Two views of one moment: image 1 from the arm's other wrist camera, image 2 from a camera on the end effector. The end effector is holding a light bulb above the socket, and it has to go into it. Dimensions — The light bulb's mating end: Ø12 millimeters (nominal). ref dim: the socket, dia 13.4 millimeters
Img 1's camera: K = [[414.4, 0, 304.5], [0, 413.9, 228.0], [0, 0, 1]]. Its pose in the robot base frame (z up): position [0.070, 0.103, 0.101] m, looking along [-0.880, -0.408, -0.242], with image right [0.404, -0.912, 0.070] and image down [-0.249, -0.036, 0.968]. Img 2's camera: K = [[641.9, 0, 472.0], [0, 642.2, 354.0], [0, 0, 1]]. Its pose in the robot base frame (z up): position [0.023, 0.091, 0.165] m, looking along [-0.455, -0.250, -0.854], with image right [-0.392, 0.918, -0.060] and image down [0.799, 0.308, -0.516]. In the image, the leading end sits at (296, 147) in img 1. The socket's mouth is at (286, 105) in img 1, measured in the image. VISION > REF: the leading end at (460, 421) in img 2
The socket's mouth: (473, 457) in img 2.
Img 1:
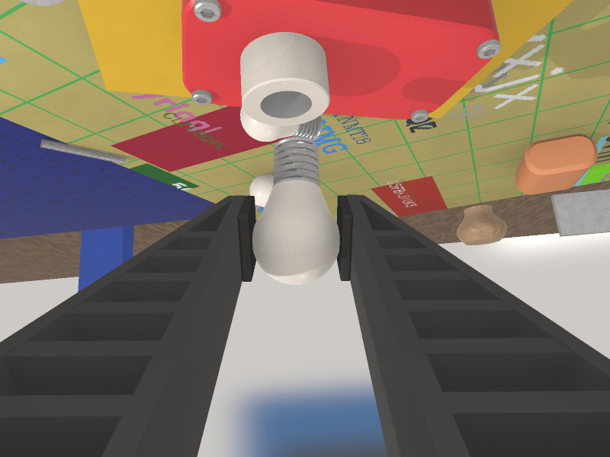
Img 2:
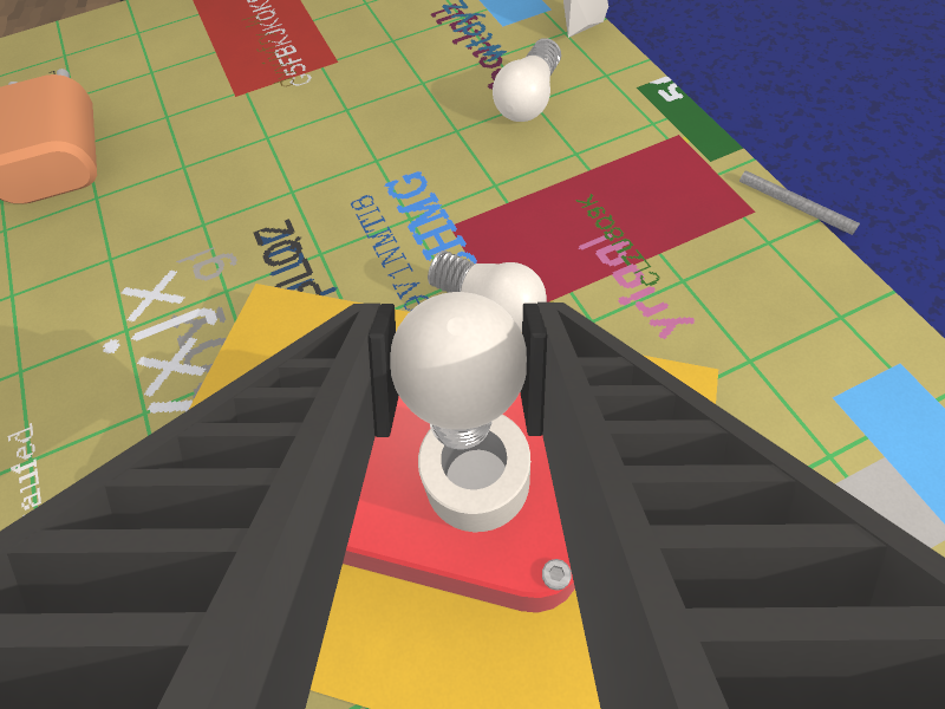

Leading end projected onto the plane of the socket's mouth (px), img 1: (293, 111)

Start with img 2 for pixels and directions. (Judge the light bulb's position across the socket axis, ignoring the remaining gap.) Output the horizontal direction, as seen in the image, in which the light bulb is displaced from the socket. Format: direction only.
left

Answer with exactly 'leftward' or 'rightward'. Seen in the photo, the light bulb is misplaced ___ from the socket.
leftward
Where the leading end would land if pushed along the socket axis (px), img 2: (464, 443)
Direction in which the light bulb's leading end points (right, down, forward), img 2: [0.00, 0.46, 0.89]

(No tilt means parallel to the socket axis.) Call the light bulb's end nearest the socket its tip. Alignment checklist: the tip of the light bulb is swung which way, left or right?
left

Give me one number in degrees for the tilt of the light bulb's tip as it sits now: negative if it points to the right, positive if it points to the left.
+3°

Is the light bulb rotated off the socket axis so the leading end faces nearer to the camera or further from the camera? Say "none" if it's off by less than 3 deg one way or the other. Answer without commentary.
Further
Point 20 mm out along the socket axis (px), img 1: (290, 177)
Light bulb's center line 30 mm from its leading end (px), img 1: (296, 259)

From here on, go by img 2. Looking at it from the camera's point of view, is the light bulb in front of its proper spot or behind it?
behind

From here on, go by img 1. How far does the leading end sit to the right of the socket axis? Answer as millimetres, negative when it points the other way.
1.8

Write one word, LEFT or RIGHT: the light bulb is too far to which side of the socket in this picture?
RIGHT
